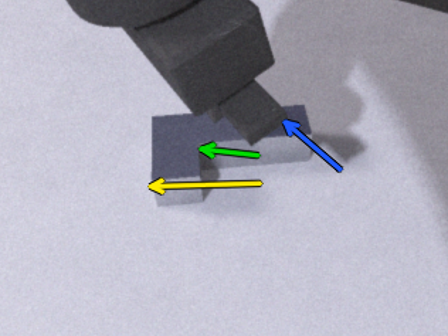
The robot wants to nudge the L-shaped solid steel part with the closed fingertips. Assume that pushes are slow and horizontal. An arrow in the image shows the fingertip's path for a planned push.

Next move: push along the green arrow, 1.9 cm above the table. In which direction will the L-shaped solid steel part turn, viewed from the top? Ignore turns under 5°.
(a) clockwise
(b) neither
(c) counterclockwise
b
